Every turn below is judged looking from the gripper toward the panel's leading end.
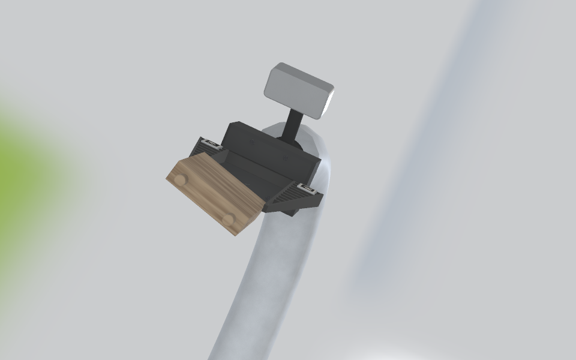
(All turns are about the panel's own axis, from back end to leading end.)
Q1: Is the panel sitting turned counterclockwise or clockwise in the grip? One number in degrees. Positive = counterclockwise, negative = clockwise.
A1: 15
